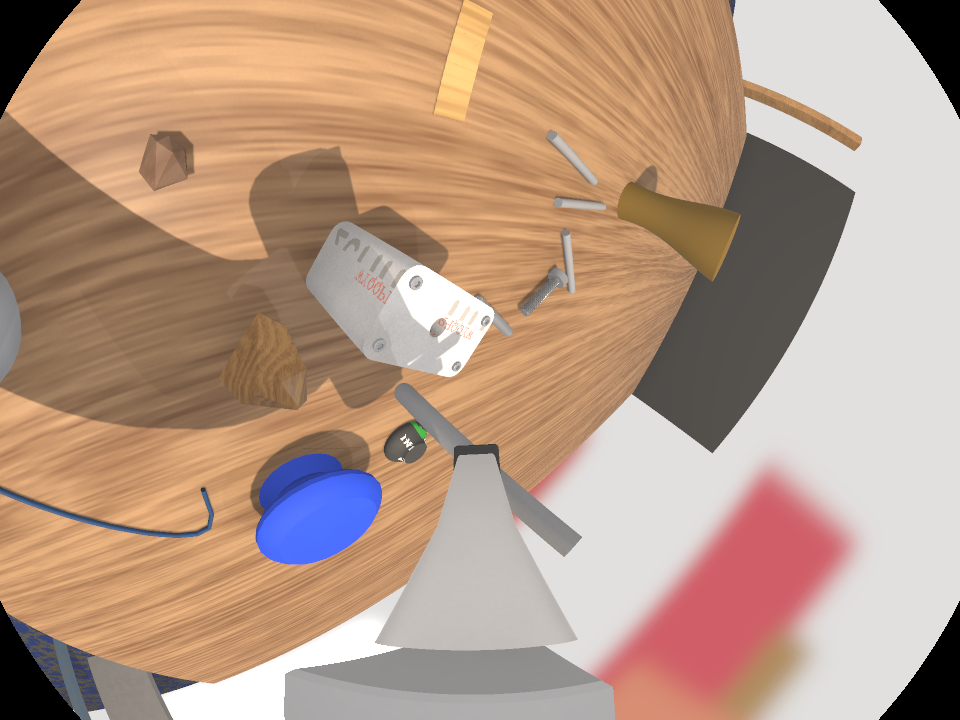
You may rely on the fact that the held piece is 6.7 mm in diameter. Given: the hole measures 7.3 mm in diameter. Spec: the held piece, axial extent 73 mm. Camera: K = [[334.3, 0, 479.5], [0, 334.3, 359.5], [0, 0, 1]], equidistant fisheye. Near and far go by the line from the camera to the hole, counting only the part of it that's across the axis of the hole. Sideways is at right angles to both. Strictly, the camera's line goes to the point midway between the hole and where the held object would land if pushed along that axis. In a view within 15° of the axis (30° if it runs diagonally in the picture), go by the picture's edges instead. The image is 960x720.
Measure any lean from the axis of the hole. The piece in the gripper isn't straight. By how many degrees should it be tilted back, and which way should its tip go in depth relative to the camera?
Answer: 2°, tip toward the camera

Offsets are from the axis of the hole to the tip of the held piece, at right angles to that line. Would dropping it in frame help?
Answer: No

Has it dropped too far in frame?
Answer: Yes
